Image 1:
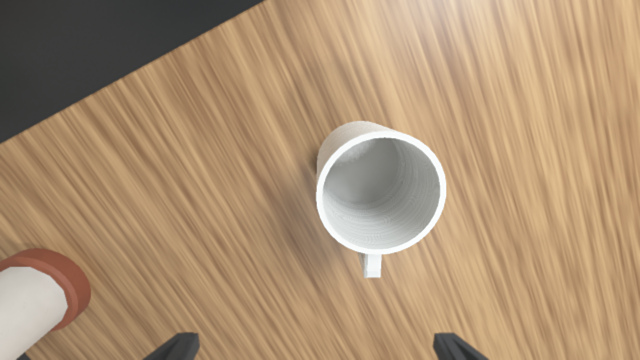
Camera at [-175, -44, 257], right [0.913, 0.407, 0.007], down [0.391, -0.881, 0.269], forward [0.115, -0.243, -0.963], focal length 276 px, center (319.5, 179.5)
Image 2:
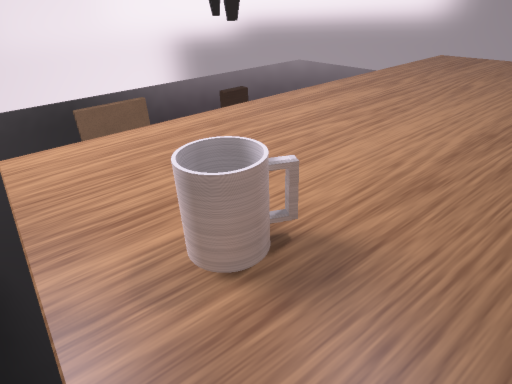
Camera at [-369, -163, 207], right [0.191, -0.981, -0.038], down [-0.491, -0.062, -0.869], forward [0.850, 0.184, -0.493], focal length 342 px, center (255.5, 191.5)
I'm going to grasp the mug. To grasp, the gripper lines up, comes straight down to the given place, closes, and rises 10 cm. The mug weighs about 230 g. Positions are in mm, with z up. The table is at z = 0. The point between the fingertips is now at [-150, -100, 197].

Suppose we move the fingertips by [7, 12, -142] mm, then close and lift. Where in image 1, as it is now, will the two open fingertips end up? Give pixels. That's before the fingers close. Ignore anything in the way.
[290, 176] and [373, 176]

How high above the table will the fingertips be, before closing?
55 mm

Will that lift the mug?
Yes

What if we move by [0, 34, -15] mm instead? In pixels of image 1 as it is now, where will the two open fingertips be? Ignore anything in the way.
[257, 209] and [471, 210]

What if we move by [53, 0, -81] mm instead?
[347, 253] and [457, 253]
